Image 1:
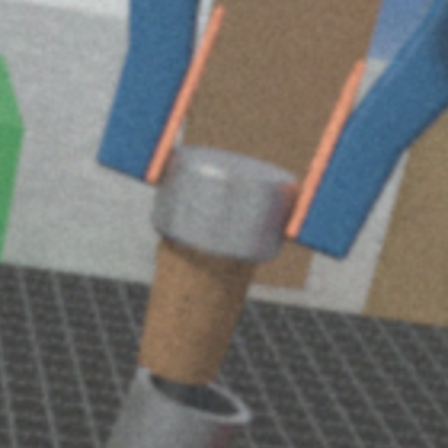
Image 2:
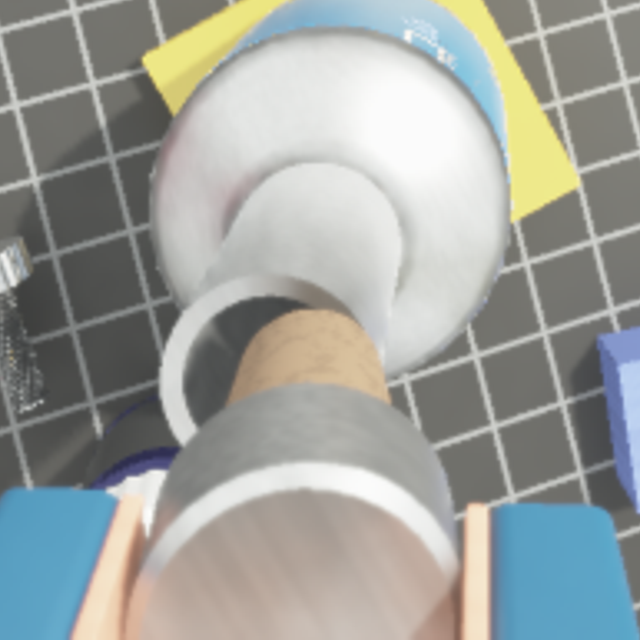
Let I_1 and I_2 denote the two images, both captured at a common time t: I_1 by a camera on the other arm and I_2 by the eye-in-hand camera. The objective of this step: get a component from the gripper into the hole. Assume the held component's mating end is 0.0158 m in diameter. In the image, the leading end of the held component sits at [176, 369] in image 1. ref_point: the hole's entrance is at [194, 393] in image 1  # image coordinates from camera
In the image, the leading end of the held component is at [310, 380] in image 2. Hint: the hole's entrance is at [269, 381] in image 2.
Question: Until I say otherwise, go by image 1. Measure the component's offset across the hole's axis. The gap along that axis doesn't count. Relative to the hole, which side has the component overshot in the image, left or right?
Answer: Left

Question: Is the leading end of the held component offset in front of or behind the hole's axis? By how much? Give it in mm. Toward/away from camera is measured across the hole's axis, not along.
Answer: In front, 2.0 mm

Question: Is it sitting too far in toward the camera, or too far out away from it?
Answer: Too far in toward the camera
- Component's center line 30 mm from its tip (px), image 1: [225, 195]
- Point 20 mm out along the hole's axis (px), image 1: [239, 286]
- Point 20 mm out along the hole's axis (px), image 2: [226, 501]
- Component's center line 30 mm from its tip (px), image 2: [301, 588]
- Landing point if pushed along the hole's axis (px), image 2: [315, 363]
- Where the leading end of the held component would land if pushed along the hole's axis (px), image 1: [169, 387]

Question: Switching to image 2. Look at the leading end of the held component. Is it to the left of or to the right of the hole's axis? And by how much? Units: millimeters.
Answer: Right, 3.6 mm
